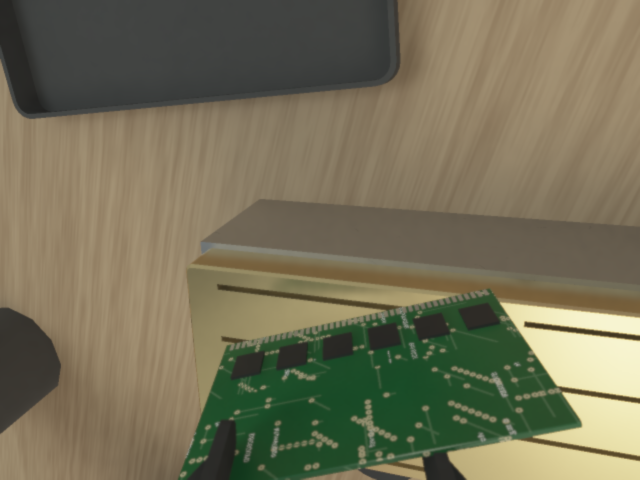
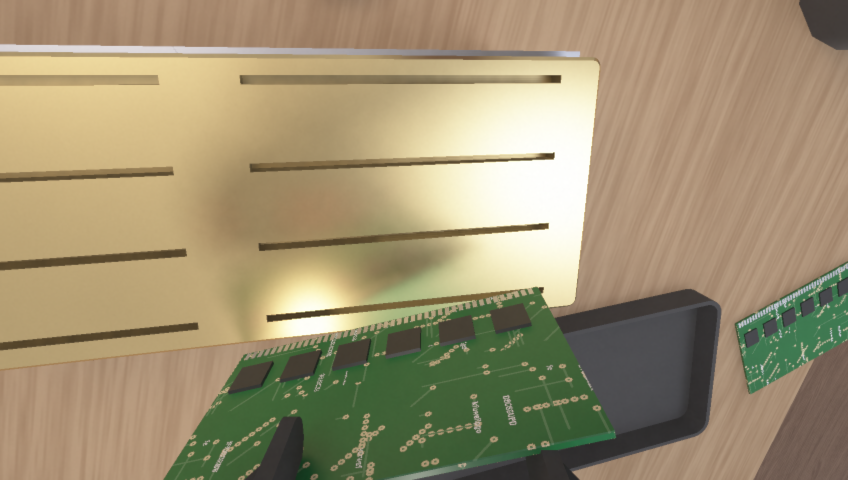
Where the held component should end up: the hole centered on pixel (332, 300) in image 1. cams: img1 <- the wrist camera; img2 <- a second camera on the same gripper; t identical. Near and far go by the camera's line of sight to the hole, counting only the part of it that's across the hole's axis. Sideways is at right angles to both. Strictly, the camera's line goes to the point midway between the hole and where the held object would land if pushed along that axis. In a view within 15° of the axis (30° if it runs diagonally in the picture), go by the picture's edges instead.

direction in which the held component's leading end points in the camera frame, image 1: [0.02, -0.33, 0.94]
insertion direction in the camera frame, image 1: [0.25, -0.32, 0.91]
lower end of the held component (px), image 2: (387, 323)
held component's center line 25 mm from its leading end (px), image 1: (359, 364)
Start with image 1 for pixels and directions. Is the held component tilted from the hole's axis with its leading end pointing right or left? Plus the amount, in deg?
12.6° left
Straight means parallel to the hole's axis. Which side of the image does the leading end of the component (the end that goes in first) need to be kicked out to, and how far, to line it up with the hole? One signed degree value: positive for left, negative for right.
-12.6°
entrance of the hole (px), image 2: (413, 303)
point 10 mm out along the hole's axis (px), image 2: (421, 317)
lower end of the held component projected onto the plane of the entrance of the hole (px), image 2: (382, 307)
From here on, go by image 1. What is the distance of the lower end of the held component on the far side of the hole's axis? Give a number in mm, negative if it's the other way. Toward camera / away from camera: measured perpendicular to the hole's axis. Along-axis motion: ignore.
-3.6
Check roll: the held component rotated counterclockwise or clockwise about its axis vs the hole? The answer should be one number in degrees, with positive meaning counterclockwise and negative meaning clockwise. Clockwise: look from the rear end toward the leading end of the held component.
14.4
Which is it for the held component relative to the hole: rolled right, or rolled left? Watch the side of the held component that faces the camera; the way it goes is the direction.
left
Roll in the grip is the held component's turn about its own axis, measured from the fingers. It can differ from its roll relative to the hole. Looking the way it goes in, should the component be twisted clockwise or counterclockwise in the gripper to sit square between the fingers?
It should be twisted clockwise in the gripper.
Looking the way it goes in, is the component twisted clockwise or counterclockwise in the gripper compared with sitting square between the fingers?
It's twisted counterclockwise in the gripper.
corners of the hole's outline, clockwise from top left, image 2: (271, 314), (539, 287), (539, 293), (272, 321)
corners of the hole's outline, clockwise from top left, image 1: (220, 284), (459, 313), (458, 319), (221, 290)
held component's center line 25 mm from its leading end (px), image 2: (380, 372)
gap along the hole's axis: 10.8 mm
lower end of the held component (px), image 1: (355, 319)
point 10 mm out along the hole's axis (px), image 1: (325, 314)
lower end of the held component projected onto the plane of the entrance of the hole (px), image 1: (361, 304)
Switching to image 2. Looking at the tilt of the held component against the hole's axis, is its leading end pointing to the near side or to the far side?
far side
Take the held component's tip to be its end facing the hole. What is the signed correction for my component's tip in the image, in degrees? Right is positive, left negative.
-12.6°
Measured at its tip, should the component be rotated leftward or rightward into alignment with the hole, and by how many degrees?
Leftward, 12.6°
